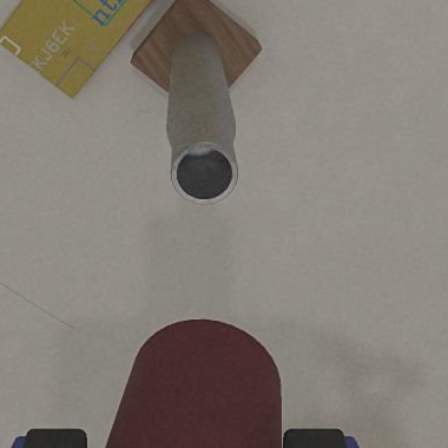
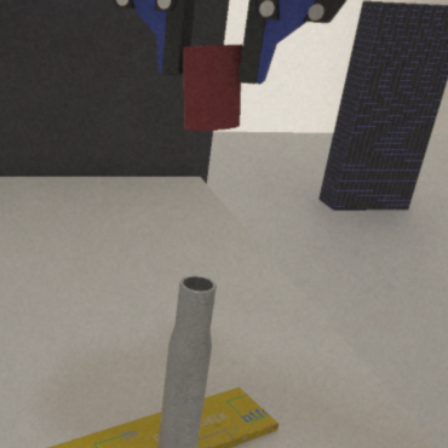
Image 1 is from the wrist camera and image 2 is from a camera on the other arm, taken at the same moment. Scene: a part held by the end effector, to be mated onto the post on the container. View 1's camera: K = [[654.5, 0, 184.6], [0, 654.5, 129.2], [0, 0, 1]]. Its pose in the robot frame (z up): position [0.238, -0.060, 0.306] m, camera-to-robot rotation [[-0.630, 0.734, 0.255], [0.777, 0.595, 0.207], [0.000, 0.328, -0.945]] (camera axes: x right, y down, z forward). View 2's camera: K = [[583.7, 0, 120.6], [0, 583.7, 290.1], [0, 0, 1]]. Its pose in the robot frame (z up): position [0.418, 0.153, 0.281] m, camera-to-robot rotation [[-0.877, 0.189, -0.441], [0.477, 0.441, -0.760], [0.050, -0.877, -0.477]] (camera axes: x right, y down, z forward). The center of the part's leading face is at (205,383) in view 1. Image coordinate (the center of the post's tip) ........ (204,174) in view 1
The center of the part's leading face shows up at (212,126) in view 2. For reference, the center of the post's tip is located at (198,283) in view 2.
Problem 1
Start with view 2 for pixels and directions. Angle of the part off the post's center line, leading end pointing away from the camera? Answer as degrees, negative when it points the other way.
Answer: -5

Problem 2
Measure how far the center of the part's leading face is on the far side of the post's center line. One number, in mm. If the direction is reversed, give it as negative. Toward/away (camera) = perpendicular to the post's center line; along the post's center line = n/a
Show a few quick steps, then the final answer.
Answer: View 2: leading end at (212,126), post at (198,283)
View 1: leading end at (205,383), post at (204,174)
Let g be the gap along the axis, d the offset away from view 2's camera, and s the offset to the right in view 2
s ≈ -2.2 mm
In view 2 it looks 57.1 mm out along the axis: 0.89 g + 0.46 d = 57.1
In view 1 it looks 28.1 mm out along the axis: 0.39 g - 0.91 d - 0.13 s = 28.1
Solving: g = 65.5 mm, d = -2.5 mm
So: -2.5

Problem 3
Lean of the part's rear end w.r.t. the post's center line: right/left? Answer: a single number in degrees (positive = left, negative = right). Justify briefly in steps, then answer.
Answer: Leading end at (212,126)
20 mm back along its center line: (212,68)
If it were straight, that would be at (219,68)
The difference has a component of 6.8 px left
At about 2.89 px/mm, that's 6.8 / 2.89 = 2.4 mm
Its rear end leans asin(2.4 / 20) = 7° that way, so its leading end points right
So: 7

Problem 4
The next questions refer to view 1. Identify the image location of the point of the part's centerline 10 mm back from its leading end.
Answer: (197,437)

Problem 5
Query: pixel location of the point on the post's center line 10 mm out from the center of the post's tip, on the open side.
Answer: (205,192)

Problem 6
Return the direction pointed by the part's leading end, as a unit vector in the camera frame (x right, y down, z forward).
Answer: [0.13, -0.27, 0.95]

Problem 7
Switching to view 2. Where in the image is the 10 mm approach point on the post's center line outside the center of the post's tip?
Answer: (200,262)

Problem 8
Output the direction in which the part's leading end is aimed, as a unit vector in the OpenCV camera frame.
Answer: [0.05, 0.92, 0.39]

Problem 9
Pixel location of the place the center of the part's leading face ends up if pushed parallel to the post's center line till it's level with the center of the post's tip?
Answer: (192,285)

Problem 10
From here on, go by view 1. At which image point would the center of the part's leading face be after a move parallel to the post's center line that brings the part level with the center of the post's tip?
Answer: (197,185)
